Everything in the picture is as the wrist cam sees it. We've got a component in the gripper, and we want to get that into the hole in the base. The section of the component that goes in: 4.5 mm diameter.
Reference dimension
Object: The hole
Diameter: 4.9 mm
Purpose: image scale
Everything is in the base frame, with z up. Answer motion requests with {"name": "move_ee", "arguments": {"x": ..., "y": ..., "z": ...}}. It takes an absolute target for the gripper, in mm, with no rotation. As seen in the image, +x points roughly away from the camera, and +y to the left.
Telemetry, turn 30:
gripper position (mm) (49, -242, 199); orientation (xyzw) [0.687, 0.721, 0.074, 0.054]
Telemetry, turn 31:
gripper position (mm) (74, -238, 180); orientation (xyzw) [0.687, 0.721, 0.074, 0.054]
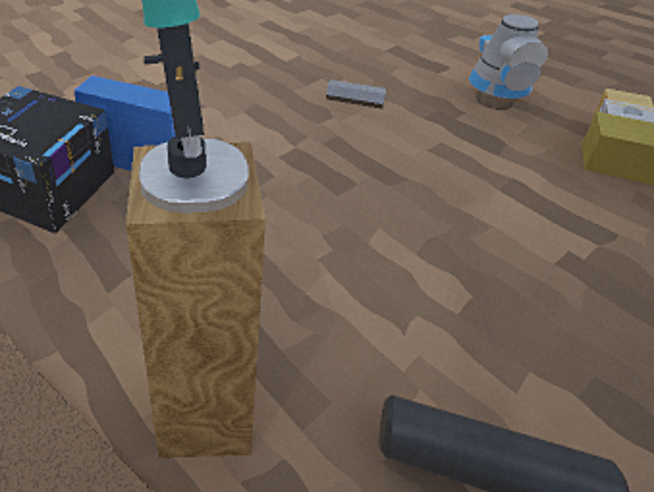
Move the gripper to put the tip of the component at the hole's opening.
{"name": "move_ee", "arguments": {"x": 78, "y": -236, "z": 179}}
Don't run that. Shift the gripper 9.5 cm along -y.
{"name": "move_ee", "arguments": {"x": 74, "y": -333, "z": 180}}
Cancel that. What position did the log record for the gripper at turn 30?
(49, -242, 199)
